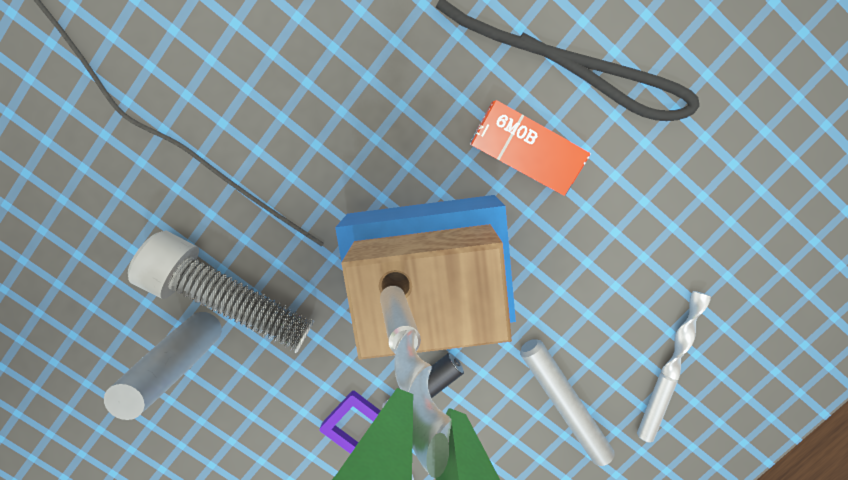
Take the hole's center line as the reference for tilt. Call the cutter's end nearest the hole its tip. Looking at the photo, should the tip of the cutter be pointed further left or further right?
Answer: It should be pointed further right.
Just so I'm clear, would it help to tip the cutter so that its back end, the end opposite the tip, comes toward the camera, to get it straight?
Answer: No
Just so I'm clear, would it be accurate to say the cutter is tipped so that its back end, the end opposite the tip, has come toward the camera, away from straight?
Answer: Yes
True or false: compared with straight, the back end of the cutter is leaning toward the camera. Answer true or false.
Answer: true
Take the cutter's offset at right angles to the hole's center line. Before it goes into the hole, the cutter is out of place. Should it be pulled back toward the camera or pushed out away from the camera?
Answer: Pulled back
